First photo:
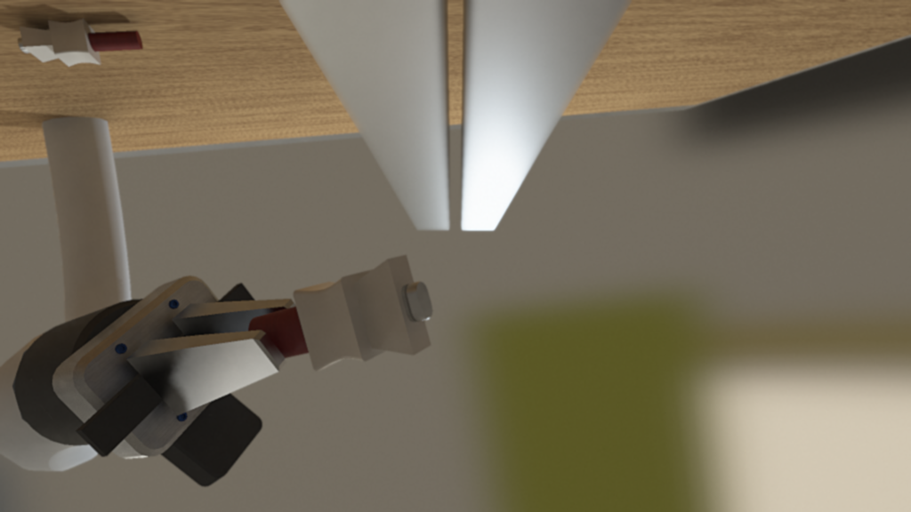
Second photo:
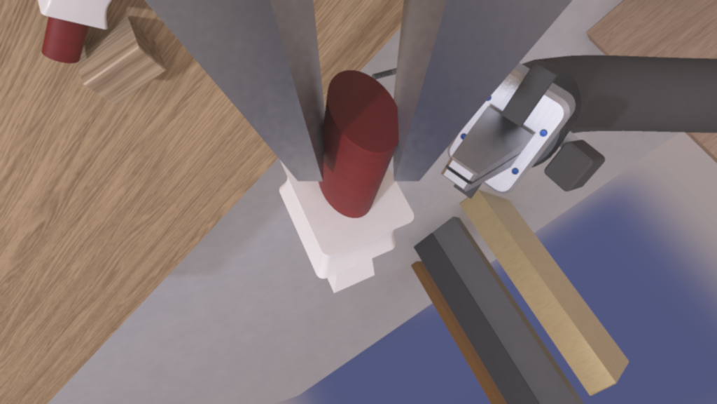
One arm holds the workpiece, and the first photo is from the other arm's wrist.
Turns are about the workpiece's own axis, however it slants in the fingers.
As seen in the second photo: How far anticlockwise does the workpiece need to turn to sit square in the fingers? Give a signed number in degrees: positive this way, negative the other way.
-26

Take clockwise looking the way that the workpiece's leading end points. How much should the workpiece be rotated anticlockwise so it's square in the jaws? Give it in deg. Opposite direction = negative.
-26

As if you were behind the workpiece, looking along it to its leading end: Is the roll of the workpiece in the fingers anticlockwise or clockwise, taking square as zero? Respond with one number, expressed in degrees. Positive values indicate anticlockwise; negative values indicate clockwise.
26
